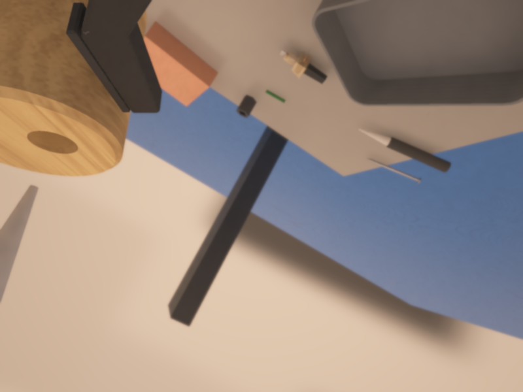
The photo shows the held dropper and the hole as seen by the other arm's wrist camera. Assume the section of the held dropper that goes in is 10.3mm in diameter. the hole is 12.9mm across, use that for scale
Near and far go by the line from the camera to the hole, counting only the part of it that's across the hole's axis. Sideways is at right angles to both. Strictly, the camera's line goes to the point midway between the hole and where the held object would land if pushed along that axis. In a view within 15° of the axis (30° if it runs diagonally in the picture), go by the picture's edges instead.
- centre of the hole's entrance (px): (53, 143)
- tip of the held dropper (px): (34, 186)
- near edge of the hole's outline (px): (56, 133)
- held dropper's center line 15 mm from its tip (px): (8, 238)
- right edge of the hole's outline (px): (77, 149)
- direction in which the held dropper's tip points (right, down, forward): [0.12, -0.89, 0.44]
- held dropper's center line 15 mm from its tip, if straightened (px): (18, 240)
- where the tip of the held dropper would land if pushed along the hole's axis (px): (47, 140)
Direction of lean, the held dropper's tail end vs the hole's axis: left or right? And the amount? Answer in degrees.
left, 8°
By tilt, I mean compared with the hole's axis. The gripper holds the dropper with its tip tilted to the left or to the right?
The tip is tilted to the right.
